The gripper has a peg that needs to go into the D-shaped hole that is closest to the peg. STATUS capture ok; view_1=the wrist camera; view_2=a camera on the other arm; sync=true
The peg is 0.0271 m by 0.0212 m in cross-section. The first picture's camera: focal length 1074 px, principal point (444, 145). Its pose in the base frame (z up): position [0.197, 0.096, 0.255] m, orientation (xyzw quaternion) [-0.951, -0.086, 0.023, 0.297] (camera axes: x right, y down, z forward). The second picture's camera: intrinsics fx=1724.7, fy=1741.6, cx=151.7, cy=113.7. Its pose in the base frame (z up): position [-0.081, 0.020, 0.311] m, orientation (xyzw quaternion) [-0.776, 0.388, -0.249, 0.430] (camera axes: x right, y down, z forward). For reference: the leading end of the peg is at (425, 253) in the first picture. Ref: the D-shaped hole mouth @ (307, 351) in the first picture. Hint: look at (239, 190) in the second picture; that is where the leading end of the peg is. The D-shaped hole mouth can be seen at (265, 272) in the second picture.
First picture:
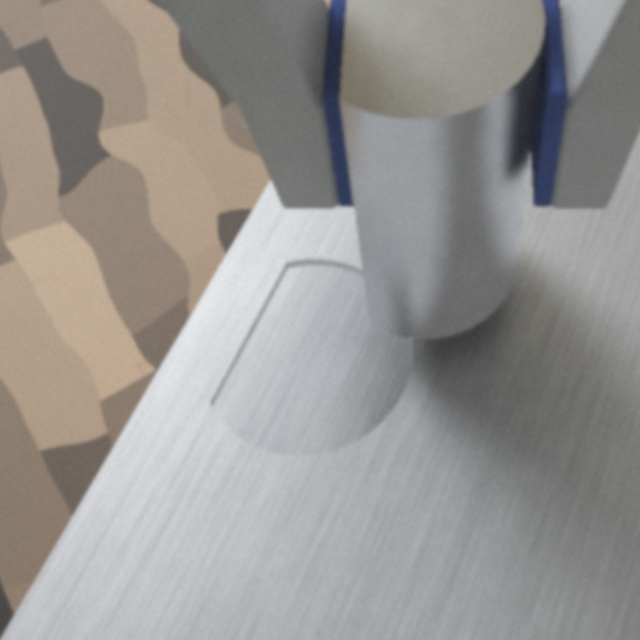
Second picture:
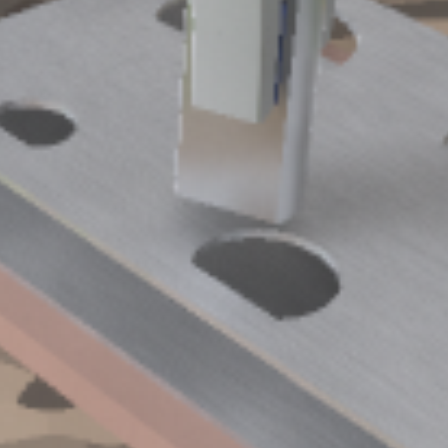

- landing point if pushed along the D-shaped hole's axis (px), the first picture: (425, 271)
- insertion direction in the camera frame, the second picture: [-0.05, 0.86, 0.51]
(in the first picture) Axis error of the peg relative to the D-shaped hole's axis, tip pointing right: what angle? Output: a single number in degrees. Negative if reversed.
0
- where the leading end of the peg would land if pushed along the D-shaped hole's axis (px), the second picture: (237, 213)
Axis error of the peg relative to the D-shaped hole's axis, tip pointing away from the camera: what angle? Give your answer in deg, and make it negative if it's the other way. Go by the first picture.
0
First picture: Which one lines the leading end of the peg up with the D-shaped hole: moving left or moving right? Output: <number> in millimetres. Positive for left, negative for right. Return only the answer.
18.5
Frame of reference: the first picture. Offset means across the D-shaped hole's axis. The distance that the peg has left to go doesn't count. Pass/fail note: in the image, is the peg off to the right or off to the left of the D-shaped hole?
Off to the right
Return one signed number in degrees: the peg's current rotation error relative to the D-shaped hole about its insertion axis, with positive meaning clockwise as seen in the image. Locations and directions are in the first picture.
-22
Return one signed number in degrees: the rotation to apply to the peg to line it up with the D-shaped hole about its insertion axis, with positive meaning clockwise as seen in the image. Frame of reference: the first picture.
22
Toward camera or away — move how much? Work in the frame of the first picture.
10.4 mm toward the camera.
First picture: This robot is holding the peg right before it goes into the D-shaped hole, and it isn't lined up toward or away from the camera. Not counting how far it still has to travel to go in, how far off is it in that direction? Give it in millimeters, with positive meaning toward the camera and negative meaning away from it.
-10.4 mm
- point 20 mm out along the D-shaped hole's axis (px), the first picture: (292, 287)
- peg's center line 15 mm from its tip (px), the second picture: (245, 128)
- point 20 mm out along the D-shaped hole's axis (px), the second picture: (274, 187)
